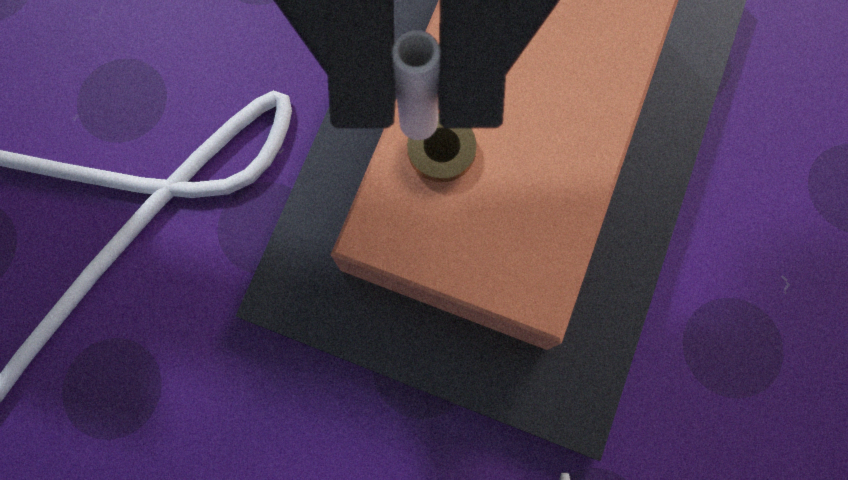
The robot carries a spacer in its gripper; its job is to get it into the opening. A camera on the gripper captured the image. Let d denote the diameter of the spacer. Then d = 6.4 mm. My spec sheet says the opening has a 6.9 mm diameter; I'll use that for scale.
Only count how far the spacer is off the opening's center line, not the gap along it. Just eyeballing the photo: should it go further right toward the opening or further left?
It should go further right.

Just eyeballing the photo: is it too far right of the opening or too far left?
It's too far left.

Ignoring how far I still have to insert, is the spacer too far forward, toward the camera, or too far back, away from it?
It's too far forward.
